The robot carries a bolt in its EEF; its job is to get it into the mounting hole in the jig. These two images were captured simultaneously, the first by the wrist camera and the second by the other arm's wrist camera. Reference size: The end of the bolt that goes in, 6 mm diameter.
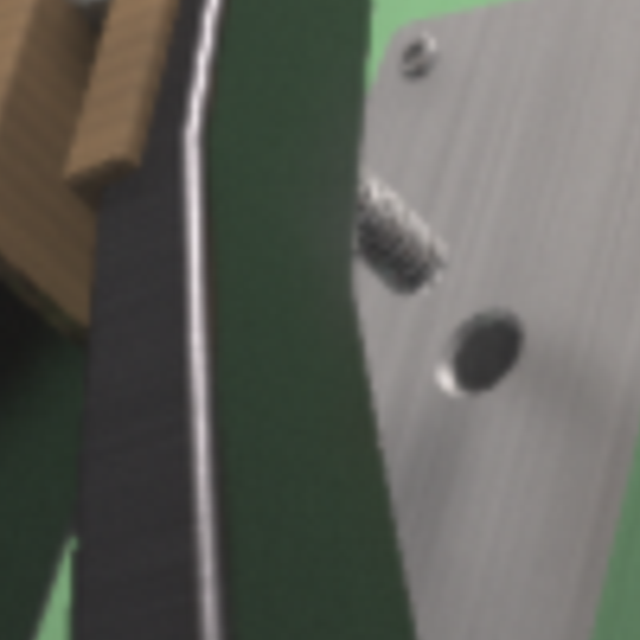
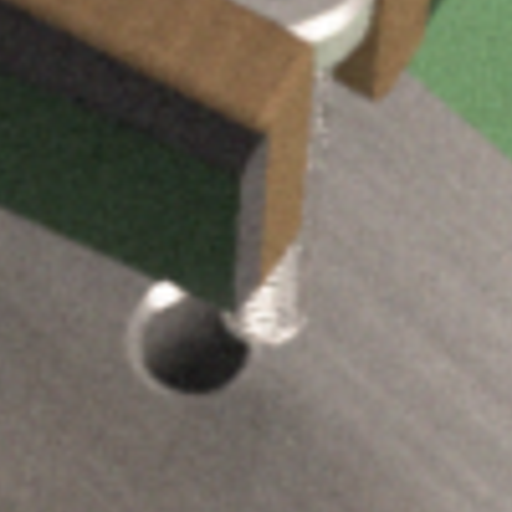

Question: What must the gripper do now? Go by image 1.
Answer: Tilt the bolt's rear end 2 deg down in the image, pivoting on its tip. Move the bolt 2.0 mm down in the image and 4.0 mm towards the camera. Then slide it straight in.
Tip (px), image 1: (419,268)
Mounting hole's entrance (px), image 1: (480,352)
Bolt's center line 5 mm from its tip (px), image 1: (382,233)
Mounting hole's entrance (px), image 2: (194,339)
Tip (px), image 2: (262,302)
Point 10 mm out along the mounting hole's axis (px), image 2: (191,260)
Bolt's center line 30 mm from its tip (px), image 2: (279,50)
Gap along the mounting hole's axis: 7.3 mm
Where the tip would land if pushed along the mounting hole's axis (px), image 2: (262,358)
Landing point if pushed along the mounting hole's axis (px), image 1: (472,314)
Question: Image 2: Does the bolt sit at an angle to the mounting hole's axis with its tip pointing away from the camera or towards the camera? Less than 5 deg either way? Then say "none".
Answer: none
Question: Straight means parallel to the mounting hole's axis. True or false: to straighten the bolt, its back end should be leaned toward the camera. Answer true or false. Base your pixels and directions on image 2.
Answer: false
